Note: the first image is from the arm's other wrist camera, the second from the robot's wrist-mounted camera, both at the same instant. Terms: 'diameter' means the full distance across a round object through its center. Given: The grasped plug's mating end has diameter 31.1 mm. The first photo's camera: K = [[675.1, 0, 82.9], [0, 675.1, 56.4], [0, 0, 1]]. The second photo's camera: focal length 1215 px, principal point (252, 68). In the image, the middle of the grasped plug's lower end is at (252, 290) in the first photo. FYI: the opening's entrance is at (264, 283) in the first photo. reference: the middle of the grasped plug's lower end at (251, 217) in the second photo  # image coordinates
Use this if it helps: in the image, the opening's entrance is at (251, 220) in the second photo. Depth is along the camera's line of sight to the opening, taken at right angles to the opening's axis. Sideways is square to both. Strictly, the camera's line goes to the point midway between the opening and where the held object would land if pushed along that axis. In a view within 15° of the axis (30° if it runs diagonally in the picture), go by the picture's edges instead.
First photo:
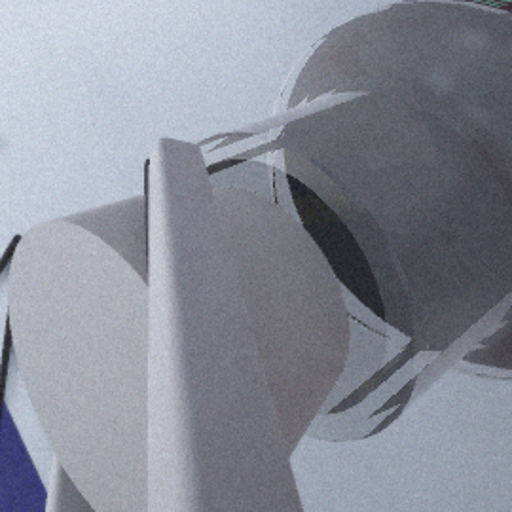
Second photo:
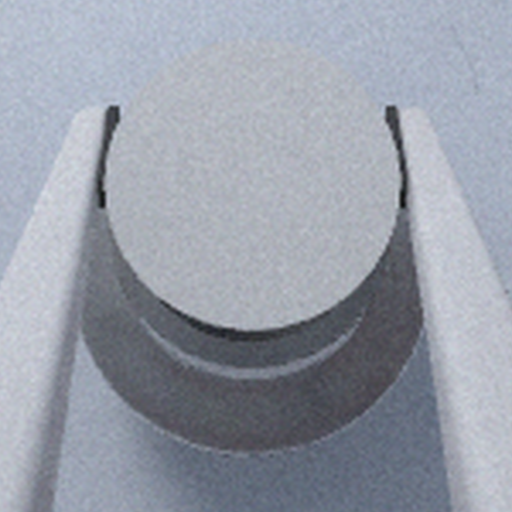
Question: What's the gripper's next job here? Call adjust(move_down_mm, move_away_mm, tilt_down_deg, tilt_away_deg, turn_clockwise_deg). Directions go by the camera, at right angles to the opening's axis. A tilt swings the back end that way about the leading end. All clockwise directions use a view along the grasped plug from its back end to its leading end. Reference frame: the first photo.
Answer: adjust(0.0, 0.1, 0, 0, 0)

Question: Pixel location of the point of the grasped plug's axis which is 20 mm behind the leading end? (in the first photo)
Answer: (128, 362)

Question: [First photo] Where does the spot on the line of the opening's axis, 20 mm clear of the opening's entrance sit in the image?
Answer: (144, 352)

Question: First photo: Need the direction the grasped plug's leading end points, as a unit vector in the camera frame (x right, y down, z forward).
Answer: [0.79, -0.17, 0.59]

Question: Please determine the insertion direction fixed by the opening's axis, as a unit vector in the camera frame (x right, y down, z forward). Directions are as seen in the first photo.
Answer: [0.79, -0.17, 0.59]

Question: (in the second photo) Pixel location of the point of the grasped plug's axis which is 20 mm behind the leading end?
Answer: (252, 186)

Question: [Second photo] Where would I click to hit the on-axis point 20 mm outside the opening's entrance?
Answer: (251, 190)

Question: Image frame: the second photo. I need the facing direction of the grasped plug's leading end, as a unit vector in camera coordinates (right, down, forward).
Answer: [0.00, 0.30, 0.96]

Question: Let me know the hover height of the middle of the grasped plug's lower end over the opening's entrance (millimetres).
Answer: 2.4 mm

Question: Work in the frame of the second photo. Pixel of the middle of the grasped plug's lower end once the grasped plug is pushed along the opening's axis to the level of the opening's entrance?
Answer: (251, 221)

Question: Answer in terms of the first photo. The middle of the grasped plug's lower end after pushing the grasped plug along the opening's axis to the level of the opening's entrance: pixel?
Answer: (264, 283)
